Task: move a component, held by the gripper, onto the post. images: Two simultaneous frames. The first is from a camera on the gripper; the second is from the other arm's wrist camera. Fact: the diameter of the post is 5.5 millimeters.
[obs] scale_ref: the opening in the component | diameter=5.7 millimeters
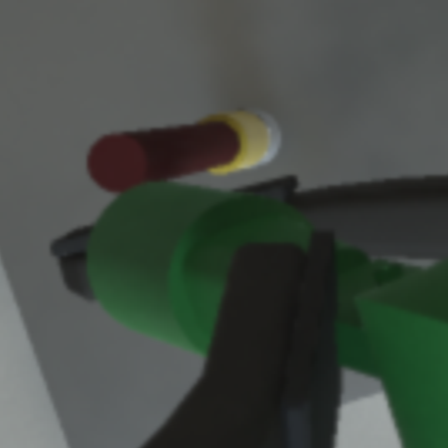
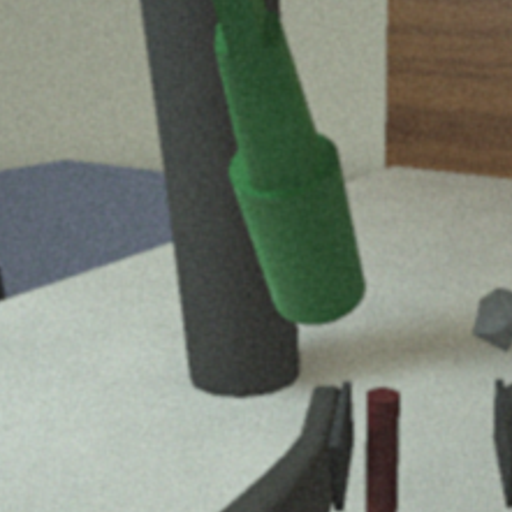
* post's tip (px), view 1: (116, 163)
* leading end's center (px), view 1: (160, 258)
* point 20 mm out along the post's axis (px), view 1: (67, 172)
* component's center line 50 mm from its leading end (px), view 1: (417, 325)
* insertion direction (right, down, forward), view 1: [0.00, -0.13, 0.99]
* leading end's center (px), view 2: (320, 292)
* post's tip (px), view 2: (383, 394)
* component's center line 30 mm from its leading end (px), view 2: (264, 91)
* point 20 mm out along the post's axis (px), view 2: (384, 268)
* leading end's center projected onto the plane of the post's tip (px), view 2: (323, 407)
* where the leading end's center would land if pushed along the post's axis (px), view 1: (195, 241)
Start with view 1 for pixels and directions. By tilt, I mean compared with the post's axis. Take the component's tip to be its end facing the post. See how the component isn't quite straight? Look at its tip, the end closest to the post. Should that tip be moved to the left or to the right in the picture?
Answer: Right
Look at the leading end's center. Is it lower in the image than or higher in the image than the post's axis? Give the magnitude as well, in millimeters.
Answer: lower, 7.2 mm
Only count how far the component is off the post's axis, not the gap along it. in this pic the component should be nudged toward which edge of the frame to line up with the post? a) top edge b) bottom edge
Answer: a
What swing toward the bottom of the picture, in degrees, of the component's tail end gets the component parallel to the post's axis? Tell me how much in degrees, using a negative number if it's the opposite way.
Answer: -1
